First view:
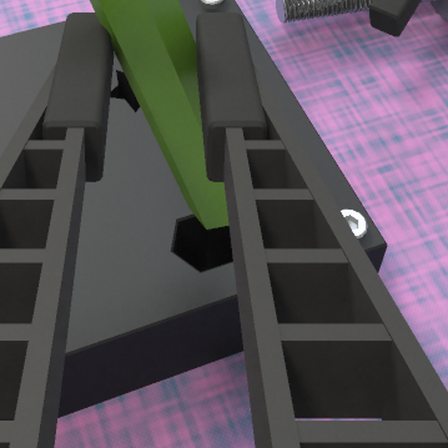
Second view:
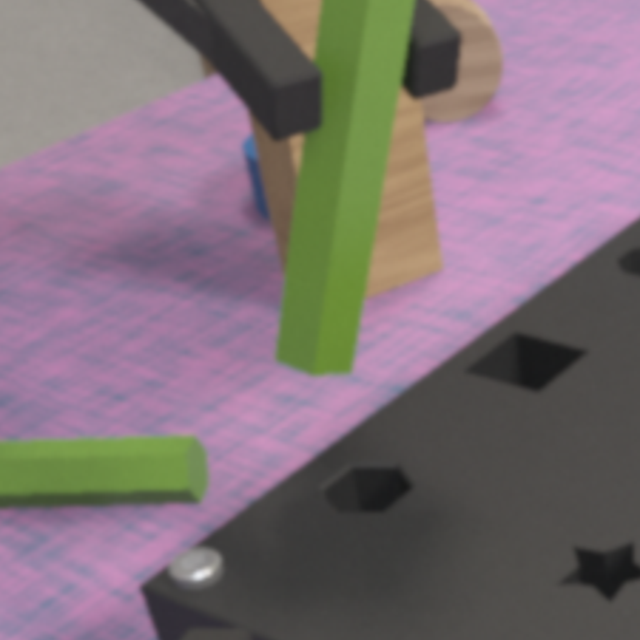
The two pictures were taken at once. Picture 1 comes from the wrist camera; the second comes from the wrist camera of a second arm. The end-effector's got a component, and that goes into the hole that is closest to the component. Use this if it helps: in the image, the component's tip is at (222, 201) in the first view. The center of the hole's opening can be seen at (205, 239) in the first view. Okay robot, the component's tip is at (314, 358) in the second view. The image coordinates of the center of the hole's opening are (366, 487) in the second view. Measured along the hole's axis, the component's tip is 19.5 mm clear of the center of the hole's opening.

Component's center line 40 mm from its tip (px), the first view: (148, 34)
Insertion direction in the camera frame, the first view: [0.00, 0.71, 0.70]
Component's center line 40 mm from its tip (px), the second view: (359, 50)
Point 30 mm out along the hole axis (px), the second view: (328, 294)
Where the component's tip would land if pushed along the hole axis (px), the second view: (339, 478)
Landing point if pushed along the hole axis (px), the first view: (216, 261)
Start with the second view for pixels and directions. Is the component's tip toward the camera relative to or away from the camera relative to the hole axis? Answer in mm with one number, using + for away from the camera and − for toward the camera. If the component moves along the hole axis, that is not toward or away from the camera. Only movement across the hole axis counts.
3
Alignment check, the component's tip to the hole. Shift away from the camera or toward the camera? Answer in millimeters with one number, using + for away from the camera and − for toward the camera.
-3
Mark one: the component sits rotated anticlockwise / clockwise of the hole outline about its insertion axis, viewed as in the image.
clockwise
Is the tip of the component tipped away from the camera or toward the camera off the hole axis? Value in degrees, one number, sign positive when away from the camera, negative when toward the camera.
-3.3
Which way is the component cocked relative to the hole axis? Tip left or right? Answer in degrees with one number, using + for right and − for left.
-18.6
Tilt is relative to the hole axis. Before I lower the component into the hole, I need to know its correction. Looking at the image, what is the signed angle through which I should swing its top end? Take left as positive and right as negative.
18.6°
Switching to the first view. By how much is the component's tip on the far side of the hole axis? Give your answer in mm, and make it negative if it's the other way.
-4
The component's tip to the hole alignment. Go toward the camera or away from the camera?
Away
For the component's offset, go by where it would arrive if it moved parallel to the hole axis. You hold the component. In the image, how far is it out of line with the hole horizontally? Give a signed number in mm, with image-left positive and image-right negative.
-2 mm
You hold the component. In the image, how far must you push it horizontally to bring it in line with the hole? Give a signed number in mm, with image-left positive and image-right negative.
+2 mm
